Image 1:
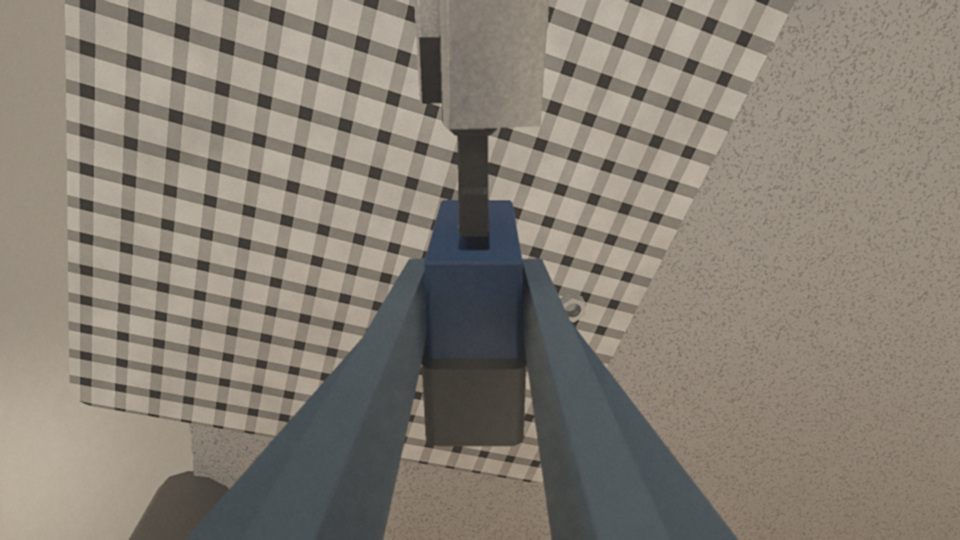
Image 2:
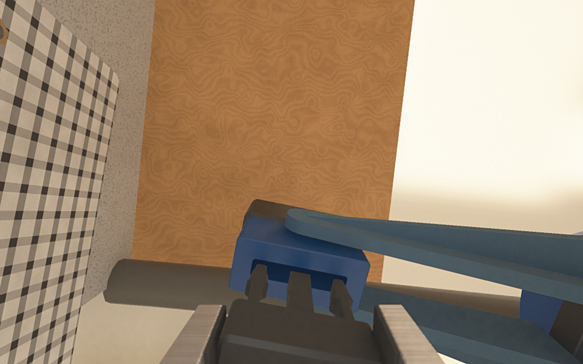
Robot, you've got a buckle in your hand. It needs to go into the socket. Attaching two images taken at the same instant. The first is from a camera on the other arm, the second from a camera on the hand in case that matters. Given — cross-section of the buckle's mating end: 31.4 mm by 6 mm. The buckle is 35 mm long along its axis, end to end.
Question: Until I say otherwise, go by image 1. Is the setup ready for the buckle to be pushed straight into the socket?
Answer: Yes. It's lined up and straight, so slide it straight in.
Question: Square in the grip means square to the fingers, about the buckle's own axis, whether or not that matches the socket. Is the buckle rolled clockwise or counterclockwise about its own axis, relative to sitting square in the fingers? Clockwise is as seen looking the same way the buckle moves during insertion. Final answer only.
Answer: clockwise
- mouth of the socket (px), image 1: (475, 225)
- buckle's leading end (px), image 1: (474, 215)
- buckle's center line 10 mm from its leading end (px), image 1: (474, 172)
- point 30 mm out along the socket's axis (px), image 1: (474, 87)
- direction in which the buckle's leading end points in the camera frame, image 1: [0.00, 0.92, 0.39]
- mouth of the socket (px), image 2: (298, 276)
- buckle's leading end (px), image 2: (298, 280)
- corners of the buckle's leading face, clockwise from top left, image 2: (257, 263), (343, 280), (339, 296), (253, 280)
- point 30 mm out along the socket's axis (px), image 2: (300, 344)
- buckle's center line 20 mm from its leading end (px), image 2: (299, 322)
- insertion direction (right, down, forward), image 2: [0.01, -0.19, 0.98]
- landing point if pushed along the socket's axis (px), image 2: (298, 276)
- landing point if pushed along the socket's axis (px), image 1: (474, 225)
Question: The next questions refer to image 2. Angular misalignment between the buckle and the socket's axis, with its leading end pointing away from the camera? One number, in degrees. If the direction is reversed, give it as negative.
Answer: 0
